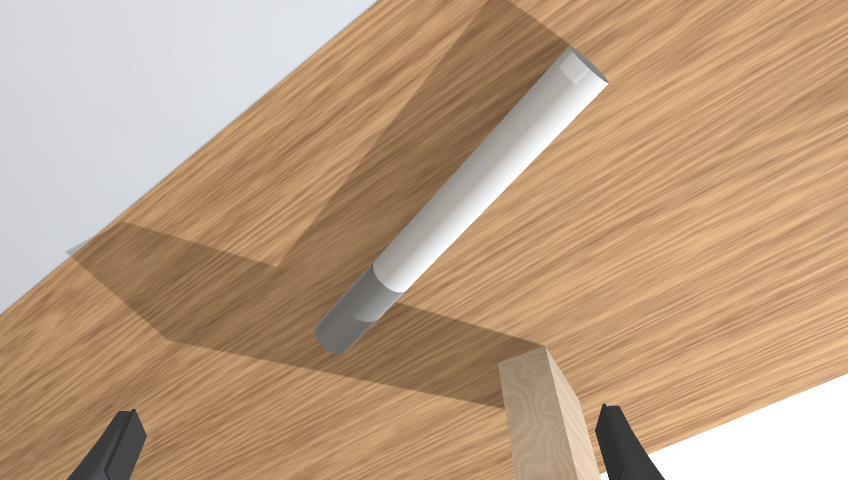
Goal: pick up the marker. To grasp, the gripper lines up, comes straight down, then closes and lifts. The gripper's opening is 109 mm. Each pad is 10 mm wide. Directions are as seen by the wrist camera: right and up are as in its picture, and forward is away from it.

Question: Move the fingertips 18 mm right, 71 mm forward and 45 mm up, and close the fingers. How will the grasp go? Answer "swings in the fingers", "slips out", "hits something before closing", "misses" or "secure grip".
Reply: secure grip
